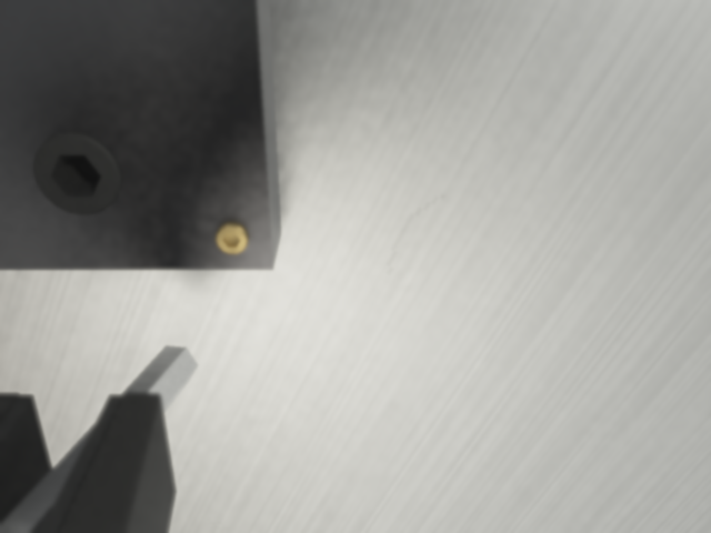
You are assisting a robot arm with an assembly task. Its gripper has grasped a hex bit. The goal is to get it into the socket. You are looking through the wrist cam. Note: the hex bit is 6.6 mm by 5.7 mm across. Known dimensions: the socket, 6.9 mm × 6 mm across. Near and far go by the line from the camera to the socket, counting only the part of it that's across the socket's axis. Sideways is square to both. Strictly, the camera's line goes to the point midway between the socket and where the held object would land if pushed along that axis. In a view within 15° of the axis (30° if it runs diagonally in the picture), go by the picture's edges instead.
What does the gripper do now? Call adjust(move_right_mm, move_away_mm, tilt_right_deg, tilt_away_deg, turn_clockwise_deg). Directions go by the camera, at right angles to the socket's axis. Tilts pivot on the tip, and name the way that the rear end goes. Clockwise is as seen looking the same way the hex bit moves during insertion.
adjust(-25.7, -17.6, 12, -1, 0)

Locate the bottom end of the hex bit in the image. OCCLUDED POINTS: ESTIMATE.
[178, 361]

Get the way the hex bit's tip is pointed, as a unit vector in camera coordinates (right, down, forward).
[0.18, -0.36, 0.91]

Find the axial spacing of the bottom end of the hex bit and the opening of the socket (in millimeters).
2

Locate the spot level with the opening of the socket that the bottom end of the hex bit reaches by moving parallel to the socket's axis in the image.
[181, 354]
